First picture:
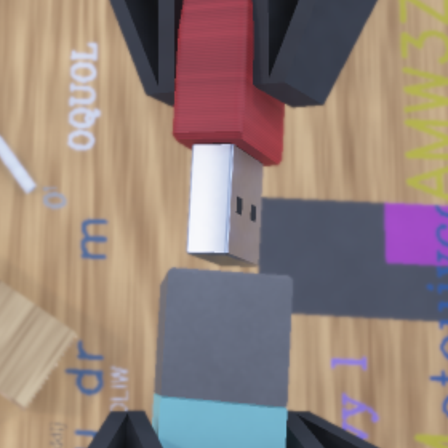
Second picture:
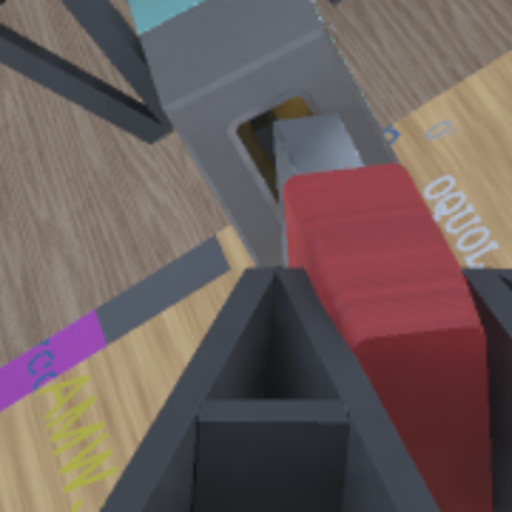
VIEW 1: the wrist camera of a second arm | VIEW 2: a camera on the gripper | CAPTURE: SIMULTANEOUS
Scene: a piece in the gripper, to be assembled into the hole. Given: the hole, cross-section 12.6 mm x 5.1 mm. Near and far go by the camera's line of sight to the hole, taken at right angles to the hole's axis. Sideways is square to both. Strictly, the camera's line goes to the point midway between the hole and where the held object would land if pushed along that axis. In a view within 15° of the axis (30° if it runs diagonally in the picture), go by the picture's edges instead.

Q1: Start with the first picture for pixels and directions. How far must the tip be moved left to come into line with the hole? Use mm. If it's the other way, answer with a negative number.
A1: 0

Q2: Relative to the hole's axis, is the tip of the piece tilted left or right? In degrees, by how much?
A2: 0.0 degrees

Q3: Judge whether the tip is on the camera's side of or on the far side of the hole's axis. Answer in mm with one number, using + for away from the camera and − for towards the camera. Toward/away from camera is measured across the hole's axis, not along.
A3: 0

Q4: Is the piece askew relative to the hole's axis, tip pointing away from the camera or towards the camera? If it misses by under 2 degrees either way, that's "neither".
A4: neither

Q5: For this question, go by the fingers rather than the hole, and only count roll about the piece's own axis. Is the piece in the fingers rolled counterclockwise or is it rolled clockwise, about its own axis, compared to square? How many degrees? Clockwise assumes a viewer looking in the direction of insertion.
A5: counterclockwise, 8.1 degrees

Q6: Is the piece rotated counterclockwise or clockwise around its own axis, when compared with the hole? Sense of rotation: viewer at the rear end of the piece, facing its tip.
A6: clockwise

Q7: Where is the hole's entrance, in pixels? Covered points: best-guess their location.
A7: (221, 278)

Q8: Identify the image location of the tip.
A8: (223, 261)

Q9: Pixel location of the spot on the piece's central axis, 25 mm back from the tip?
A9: (235, 39)

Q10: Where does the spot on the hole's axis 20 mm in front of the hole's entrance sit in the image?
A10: (230, 99)

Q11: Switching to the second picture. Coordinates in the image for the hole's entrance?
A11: (307, 181)

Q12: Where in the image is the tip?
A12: (311, 194)

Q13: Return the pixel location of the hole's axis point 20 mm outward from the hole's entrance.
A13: (375, 336)

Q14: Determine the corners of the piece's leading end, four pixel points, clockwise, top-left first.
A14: (271, 119), (339, 111), (349, 266), (284, 273)

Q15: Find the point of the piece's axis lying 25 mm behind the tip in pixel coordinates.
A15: (402, 401)

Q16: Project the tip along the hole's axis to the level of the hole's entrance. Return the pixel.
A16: (305, 180)

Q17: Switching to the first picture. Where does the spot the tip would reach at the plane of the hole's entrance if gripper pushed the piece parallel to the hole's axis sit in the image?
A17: (222, 278)

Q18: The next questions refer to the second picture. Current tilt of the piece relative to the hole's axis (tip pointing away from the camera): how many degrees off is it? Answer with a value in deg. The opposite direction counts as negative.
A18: 0.0
